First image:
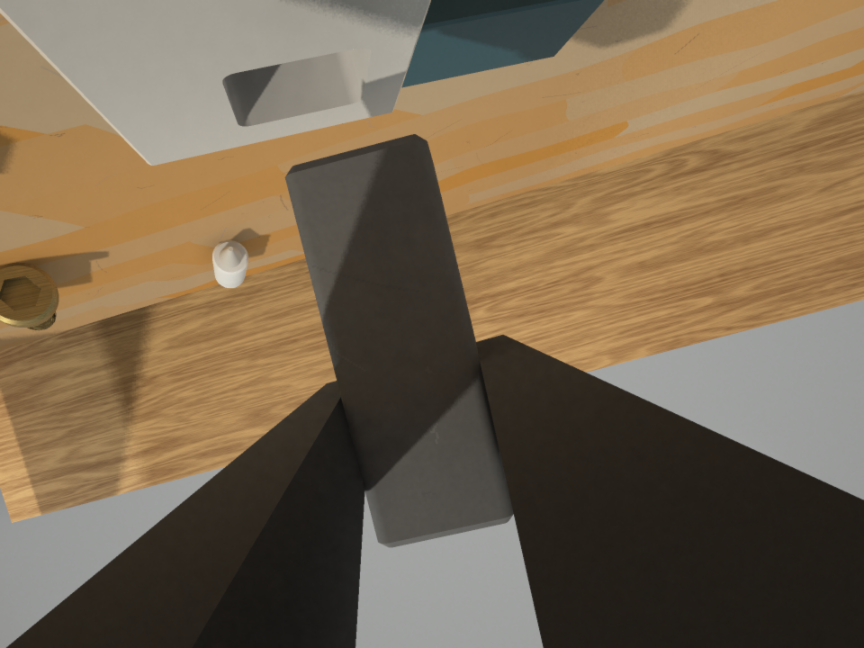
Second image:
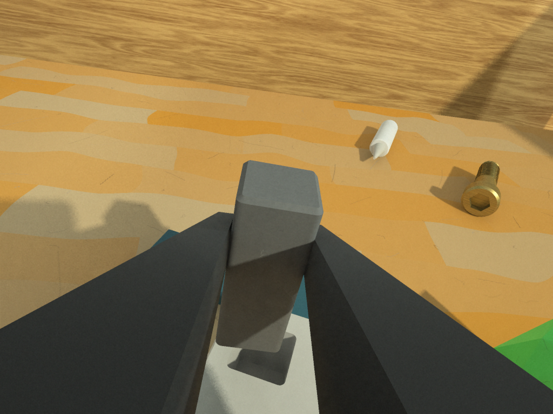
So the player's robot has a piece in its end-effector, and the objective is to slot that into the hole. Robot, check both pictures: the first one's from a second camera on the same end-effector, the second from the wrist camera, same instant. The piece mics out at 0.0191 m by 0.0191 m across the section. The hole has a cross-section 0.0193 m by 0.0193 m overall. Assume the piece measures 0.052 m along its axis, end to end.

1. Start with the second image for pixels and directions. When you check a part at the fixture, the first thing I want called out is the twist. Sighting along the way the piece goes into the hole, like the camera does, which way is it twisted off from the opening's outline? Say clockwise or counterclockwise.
counterclockwise
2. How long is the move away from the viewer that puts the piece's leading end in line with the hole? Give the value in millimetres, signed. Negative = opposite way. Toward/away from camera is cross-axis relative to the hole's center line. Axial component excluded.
-0.1
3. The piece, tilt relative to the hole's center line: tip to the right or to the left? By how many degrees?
Left, 2 degrees
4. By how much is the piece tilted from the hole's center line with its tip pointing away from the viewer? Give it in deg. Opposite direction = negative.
-1
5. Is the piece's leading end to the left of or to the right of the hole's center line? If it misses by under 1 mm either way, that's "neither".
Left
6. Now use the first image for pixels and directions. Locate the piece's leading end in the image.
(363, 163)
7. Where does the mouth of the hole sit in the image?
(299, 90)
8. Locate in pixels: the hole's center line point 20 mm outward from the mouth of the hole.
(340, 229)
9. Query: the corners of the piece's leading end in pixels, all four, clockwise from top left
(290, 166), (416, 133), (425, 160), (320, 187)
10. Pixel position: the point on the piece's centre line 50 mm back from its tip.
(446, 499)
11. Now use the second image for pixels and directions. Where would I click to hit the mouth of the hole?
(263, 350)
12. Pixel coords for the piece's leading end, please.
(249, 324)
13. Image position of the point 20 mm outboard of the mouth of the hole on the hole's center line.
(271, 311)
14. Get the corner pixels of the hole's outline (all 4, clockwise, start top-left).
(245, 318), (297, 335), (283, 387), (224, 366)
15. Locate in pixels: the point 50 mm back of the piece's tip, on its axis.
(279, 189)
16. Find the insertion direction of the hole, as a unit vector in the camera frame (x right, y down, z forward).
[-0.14, 0.81, 0.56]
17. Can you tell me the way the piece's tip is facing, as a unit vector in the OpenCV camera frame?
[-0.18, 0.81, 0.55]
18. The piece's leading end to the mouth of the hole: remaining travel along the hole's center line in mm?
11.9 mm
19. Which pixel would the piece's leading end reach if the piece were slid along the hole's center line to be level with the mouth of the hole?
(246, 346)
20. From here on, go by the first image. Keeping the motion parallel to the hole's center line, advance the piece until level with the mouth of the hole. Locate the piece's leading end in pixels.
(339, 80)
